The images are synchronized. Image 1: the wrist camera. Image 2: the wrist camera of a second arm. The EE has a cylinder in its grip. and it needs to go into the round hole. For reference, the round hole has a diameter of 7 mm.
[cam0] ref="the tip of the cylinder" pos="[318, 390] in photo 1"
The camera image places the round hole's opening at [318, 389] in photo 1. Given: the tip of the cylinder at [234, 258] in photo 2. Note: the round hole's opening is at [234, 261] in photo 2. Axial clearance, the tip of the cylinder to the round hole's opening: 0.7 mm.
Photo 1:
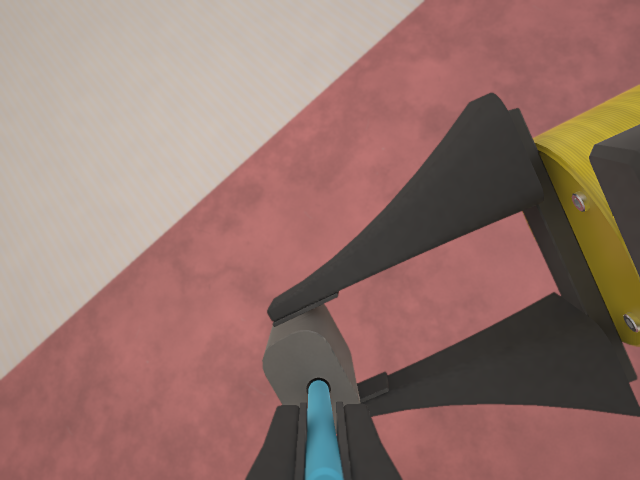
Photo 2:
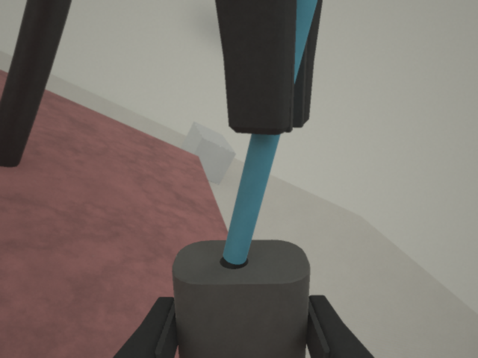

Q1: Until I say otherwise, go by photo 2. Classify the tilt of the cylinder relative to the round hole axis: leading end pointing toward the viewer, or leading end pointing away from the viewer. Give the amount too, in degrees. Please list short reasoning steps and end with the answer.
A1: If it were straight, the cylinder would be seen about 60° from end-on
It's seen about 53° from end-on
Its back end leans 60 - 53 = 7° toward the viewer, so its leading end points away from the viewer
Final answer: 7 degrees away
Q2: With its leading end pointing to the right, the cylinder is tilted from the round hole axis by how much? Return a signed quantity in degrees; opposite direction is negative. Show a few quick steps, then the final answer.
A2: Leading end at [234, 258]
50 mm back along its center line: [289, 40]
If it were straight, that would be at [229, 36]
The difference has a component of 57.0 px to the right
At about 5.23 px/mm, that's 57.0 / 5.23 = 10.9 mm
Its back end leans asin(10.9 / 50) = 13° that way, so its leading end points to the left
Final answer: -13
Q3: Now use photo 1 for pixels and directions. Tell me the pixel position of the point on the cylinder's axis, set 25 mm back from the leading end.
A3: [320, 417]
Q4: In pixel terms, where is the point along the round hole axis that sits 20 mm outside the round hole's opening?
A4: [318, 430]
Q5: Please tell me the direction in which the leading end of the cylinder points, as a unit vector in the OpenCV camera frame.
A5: [-0.02, 0.11, 0.99]
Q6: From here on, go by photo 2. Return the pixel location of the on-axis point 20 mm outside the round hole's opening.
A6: [232, 183]
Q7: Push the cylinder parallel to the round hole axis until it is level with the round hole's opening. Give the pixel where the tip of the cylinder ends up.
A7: [234, 261]
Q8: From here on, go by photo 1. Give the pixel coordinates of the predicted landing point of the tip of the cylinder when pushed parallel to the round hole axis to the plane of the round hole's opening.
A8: [318, 389]
